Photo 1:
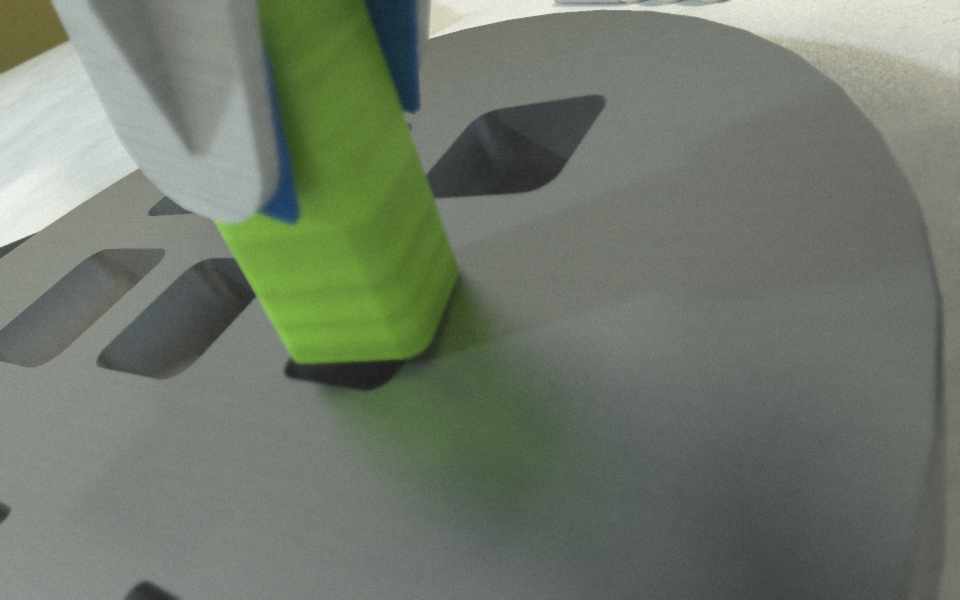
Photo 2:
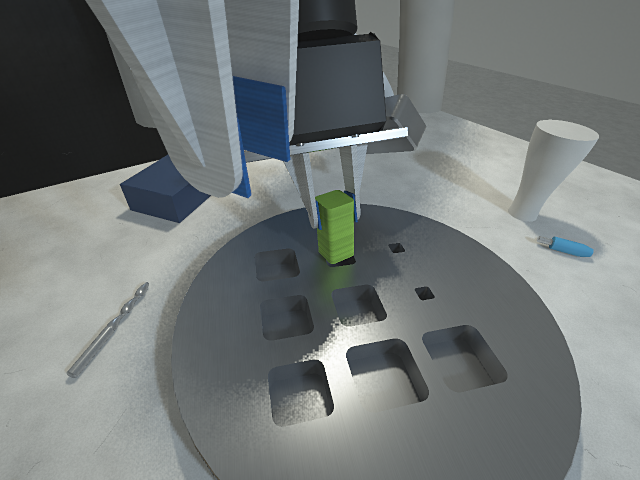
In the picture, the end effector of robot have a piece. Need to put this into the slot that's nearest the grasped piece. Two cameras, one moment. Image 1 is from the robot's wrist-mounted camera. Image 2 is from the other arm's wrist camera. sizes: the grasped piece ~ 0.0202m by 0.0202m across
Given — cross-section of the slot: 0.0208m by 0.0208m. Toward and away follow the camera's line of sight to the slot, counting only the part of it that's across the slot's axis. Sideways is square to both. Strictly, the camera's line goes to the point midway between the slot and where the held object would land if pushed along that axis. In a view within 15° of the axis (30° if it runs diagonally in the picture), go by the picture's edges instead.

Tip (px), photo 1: (377, 310)
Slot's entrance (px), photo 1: (368, 328)
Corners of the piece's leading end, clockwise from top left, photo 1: (340, 272), (464, 260), (424, 358), (284, 364)
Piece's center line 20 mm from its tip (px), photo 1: (319, 183)
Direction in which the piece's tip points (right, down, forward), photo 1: [0.28, 0.78, 0.57]
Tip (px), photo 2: (336, 252)
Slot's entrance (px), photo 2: (338, 255)
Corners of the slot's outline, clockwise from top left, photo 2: (321, 248), (348, 244), (357, 263), (328, 267)
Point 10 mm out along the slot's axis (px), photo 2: (339, 245)
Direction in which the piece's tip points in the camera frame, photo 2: [0.06, 0.81, 0.58]
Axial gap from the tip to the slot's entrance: 1.9 mm
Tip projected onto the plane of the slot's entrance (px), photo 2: (335, 254)
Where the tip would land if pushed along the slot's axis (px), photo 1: (384, 319)
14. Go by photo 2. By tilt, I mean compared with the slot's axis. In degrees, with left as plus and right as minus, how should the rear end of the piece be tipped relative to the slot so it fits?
-6.1°
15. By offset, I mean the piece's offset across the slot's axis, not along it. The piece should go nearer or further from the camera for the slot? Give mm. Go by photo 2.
Nearer, 1.0 mm.
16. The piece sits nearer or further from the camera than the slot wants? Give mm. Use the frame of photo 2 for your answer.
Further, 1.0 mm.
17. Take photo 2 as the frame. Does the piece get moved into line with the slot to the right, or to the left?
right
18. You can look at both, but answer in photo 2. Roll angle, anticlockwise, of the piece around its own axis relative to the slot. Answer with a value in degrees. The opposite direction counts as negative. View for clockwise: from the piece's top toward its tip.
16.7
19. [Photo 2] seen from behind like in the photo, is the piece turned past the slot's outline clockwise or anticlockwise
anticlockwise
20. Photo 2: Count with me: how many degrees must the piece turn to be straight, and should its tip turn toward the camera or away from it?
3.8 degrees, away from the camera.
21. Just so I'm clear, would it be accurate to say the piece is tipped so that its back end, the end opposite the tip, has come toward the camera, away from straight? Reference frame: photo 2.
No
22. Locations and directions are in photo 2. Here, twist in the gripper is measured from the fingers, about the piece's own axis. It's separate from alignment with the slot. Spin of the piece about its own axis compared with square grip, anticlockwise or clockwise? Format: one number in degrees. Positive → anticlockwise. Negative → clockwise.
14.1
